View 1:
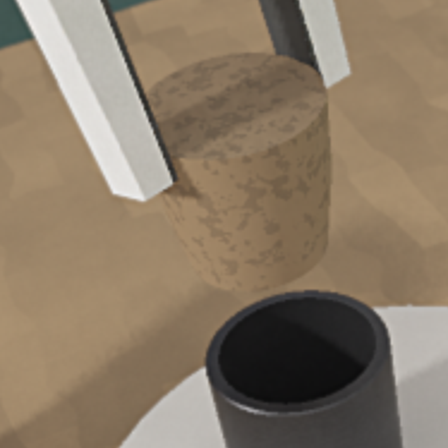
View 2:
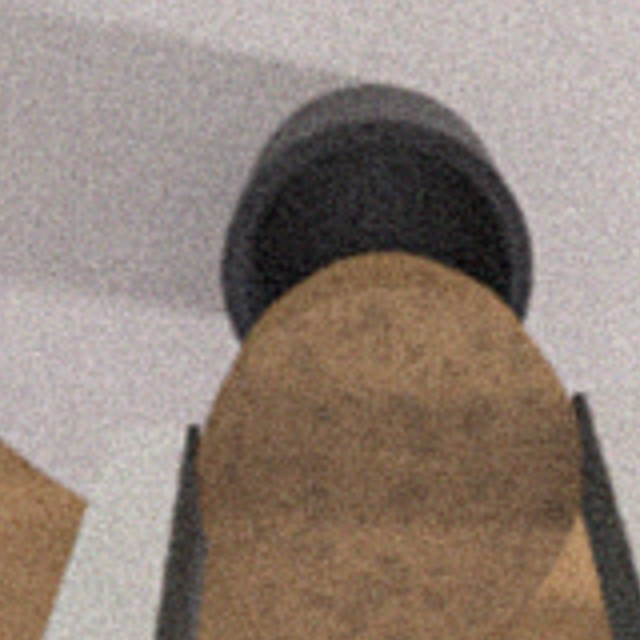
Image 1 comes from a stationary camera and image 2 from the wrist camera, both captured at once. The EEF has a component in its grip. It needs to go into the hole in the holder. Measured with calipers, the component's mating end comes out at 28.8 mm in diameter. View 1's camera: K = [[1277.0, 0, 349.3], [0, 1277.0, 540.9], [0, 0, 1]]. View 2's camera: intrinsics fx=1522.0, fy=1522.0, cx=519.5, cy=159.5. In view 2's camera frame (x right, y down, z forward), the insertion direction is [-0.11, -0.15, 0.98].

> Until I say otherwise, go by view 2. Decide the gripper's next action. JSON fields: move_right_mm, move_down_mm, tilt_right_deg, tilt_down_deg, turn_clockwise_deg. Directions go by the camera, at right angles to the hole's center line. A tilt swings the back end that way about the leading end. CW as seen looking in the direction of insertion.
{"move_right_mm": -0.2, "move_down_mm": -5.3, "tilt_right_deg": 0, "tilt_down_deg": 0, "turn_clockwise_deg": 0}
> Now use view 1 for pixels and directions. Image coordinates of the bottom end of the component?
[259, 247]
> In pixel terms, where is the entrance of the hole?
[296, 348]
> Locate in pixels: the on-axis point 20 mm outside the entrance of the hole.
[279, 259]
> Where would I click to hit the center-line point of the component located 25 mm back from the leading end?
[232, 116]
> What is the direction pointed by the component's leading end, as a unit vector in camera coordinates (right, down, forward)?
[0.11, 0.64, 0.76]
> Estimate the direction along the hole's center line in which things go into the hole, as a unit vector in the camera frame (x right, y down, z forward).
[0.11, 0.64, 0.76]
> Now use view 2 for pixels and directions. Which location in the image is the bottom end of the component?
[385, 375]
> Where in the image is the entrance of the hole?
[379, 274]
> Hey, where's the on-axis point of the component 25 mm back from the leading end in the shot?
[392, 465]
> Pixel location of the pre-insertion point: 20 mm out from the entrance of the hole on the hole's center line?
[382, 321]
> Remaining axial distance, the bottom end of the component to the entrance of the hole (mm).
20.1 mm
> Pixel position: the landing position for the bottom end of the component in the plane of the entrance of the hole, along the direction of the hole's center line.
[382, 322]
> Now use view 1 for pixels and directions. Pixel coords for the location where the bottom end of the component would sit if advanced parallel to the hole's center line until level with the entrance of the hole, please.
[277, 336]
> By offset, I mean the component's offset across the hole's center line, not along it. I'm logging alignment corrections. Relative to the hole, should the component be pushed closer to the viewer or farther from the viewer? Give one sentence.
It should be pushed closer to the viewer.
